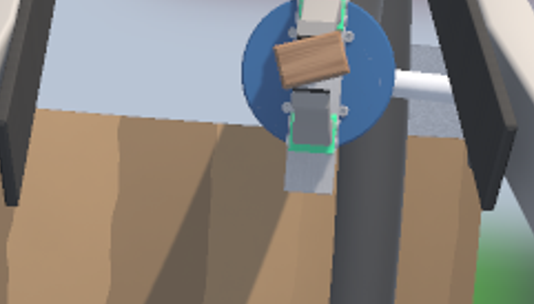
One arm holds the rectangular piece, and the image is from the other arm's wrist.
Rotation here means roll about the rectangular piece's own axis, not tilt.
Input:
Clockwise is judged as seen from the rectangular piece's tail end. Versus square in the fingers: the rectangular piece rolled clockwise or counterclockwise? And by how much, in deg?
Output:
18° clockwise

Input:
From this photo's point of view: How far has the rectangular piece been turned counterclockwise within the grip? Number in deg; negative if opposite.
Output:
18

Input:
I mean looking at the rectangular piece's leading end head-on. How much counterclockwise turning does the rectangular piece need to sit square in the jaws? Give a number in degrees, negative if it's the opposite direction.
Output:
-18

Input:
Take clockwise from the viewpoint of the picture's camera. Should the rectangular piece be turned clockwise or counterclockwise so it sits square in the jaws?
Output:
Clockwise
